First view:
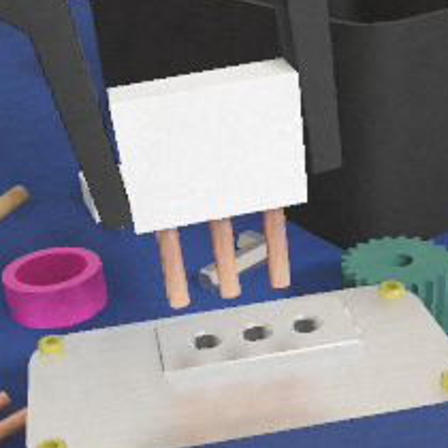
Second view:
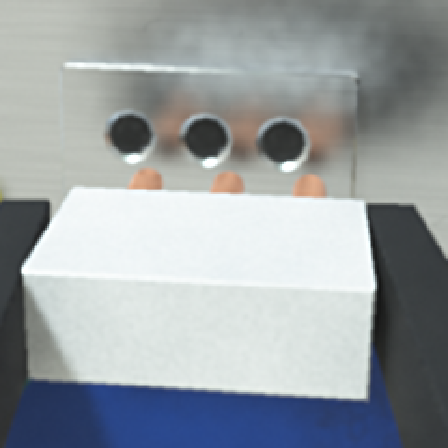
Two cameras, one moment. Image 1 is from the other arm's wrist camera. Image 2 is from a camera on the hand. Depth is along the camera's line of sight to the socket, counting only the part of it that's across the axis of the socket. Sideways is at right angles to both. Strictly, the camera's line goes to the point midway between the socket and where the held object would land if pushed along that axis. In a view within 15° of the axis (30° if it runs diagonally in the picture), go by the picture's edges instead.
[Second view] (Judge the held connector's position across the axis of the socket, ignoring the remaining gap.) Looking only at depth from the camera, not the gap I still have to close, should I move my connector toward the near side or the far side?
Toward the near side.
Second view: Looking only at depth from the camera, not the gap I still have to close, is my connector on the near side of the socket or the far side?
It's on the far side.
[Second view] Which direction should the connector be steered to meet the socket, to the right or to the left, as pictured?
It should be steered to the left.
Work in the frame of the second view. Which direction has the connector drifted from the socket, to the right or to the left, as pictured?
It has drifted to the right.
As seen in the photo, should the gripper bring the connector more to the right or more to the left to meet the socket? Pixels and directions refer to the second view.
It should bring it more to the left.
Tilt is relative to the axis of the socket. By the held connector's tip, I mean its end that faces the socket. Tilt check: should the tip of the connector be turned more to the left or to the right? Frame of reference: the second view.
right
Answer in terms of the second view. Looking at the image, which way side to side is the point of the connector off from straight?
Left
